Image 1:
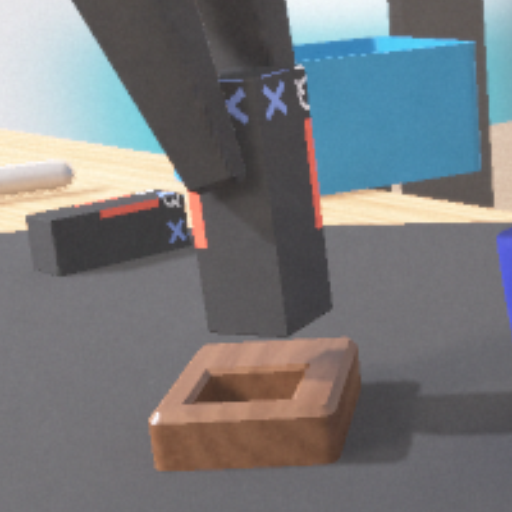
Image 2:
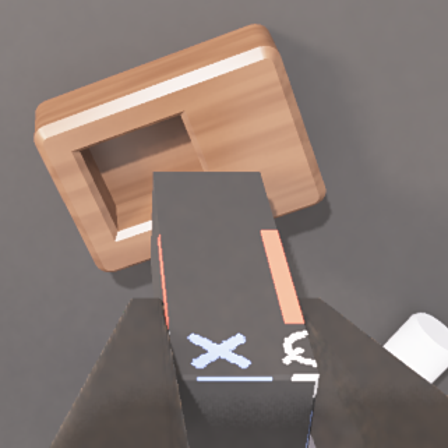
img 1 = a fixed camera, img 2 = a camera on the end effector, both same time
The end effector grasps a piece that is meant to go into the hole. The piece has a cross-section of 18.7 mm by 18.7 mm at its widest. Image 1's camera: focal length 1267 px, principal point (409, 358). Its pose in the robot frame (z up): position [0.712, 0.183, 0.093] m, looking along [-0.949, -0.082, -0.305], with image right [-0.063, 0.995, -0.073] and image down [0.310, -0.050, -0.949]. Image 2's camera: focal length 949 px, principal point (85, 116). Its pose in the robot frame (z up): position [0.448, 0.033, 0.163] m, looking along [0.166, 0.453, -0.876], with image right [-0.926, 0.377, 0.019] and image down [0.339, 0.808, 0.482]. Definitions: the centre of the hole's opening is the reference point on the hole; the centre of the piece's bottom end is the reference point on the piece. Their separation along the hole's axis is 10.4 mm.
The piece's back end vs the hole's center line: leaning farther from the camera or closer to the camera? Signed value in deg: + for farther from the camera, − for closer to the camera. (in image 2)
-1

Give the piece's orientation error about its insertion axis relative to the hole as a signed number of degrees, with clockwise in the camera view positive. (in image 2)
22°

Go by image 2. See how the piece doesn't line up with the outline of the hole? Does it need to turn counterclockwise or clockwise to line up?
counterclockwise

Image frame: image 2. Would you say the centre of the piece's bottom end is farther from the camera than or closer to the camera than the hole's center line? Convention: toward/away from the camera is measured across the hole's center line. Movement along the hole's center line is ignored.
farther

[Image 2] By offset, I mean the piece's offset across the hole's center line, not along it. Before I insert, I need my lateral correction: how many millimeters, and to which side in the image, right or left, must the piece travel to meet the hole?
9 mm, left

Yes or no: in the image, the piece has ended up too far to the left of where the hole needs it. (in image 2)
No
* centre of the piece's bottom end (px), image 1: (271, 321)
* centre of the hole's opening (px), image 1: (248, 382)
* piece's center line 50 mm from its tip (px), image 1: (239, 76)
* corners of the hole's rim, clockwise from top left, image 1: (210, 369), (304, 364), (290, 397), (189, 402)
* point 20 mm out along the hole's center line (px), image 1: (237, 287)
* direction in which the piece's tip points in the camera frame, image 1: [0.09, 0.94, 0.33]
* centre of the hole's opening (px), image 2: (148, 178)
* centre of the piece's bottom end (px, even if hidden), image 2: (203, 214)
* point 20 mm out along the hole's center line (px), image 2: (157, 241)
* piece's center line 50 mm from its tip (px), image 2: (241, 426)
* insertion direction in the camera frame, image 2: [-0.02, -0.48, 0.88]
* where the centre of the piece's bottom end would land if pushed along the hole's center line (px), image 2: (196, 183)
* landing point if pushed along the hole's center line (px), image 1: (277, 369)

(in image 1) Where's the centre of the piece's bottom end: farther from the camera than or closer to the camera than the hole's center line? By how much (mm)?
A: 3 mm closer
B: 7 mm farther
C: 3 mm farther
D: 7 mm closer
B
